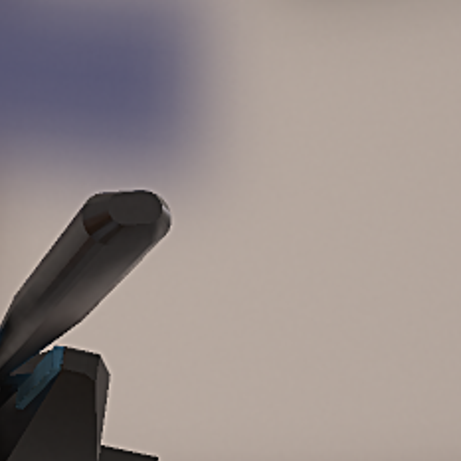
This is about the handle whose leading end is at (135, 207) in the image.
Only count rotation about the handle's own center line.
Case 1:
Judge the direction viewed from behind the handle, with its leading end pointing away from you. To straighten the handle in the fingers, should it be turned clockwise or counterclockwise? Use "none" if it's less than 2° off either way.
Counterclockwise
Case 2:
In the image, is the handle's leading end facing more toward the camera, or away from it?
Toward
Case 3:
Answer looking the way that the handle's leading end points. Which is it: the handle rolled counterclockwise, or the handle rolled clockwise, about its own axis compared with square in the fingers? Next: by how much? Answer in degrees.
Clockwise, 19°
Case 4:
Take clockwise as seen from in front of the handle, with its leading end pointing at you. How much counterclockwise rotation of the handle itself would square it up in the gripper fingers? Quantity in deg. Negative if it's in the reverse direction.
-19
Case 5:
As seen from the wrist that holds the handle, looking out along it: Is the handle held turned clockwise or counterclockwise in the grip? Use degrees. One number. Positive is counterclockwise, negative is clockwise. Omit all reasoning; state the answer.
-19
